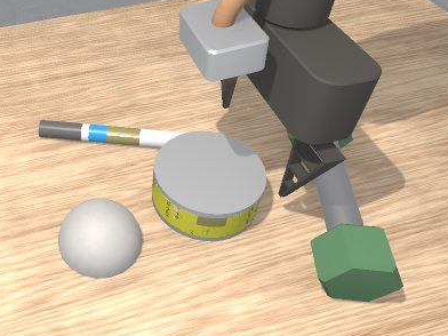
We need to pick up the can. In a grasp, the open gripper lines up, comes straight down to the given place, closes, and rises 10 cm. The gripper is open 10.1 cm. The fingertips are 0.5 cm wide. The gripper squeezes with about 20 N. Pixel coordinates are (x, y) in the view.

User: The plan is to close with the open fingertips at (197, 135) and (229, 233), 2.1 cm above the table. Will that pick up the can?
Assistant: Yes
